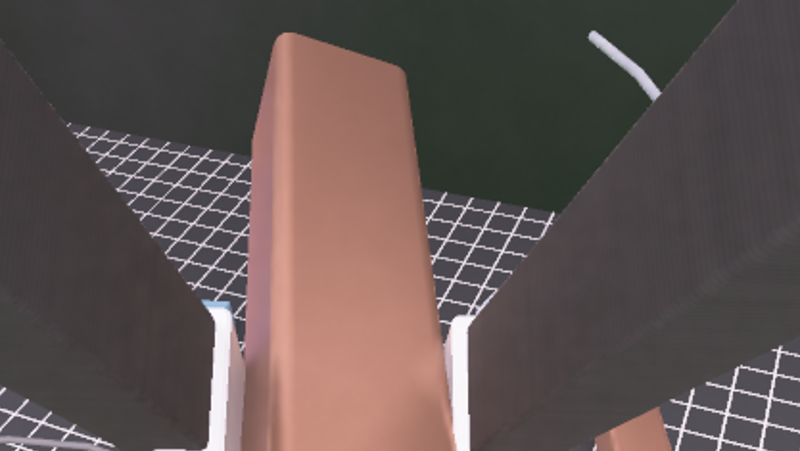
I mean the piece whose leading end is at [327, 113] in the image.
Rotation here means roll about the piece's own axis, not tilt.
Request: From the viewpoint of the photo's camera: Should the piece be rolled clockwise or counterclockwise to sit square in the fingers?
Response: Counterclockwise
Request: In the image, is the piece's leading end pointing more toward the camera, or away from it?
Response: Away
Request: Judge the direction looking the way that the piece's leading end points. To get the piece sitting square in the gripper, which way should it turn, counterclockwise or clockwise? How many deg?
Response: 16 degrees counterclockwise
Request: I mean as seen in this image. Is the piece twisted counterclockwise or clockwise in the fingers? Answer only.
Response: Clockwise
